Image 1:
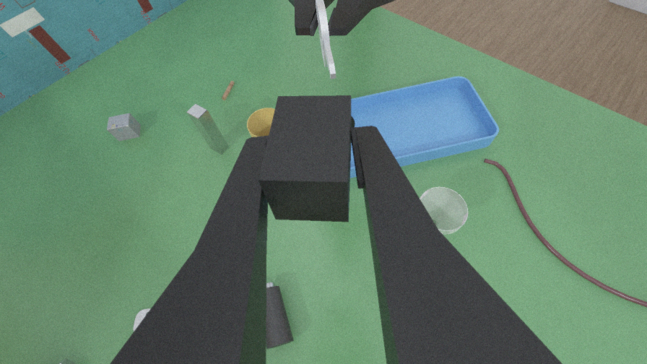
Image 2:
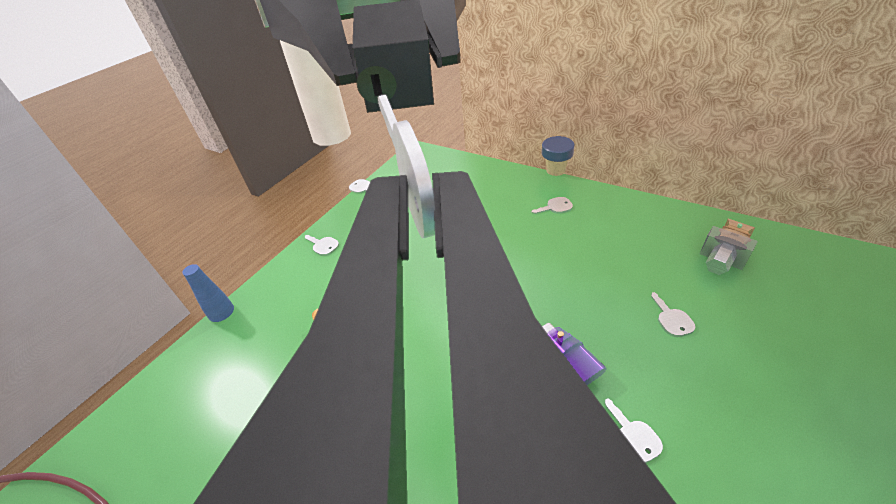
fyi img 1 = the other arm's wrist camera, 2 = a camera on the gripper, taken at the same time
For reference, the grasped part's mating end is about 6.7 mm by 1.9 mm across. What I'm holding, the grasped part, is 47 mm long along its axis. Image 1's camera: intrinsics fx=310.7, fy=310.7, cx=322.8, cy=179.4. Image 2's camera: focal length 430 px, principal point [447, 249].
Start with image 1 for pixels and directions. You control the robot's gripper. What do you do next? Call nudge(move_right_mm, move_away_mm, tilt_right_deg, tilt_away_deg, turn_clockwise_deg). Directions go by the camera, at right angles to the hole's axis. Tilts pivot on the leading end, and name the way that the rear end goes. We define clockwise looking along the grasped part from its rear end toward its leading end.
nudge(2.5, 5.1, 10, -6, -2)
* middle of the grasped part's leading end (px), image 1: [333, 76]
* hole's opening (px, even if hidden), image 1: [336, 123]
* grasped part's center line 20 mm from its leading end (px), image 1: [327, 49]
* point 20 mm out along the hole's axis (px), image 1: [339, 85]
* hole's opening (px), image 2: [376, 85]
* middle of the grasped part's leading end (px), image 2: [381, 99]
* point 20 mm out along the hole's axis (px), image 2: [378, 119]
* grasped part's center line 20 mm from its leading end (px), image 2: [399, 143]
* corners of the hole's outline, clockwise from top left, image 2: [370, 74], [378, 73], [382, 95], [374, 96]
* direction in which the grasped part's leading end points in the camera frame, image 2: [-0.31, -0.76, 0.56]
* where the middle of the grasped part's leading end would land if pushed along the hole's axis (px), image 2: [379, 68]
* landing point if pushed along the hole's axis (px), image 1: [329, 112]

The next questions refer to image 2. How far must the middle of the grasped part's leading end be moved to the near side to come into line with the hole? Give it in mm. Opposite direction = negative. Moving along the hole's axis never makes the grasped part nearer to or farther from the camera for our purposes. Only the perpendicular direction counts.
-5.5
